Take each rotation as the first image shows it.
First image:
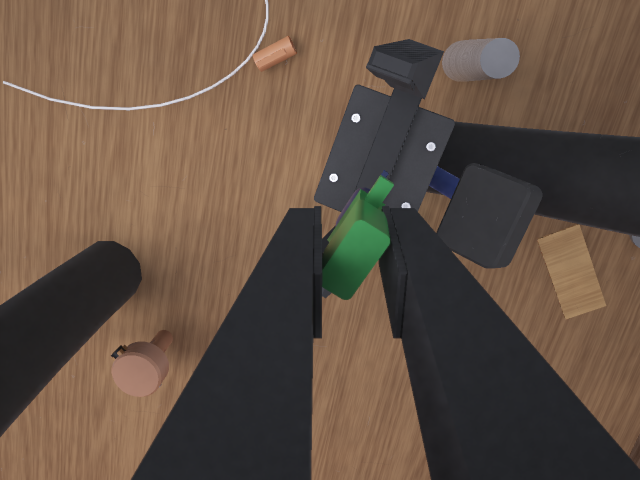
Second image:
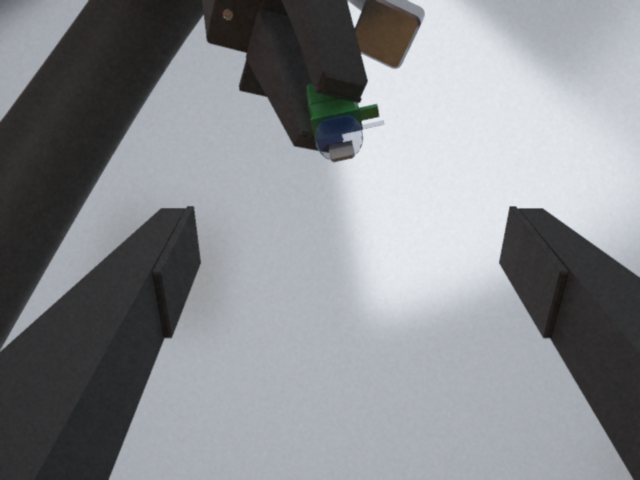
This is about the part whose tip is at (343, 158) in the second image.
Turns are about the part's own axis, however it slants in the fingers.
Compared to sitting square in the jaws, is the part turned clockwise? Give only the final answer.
yes
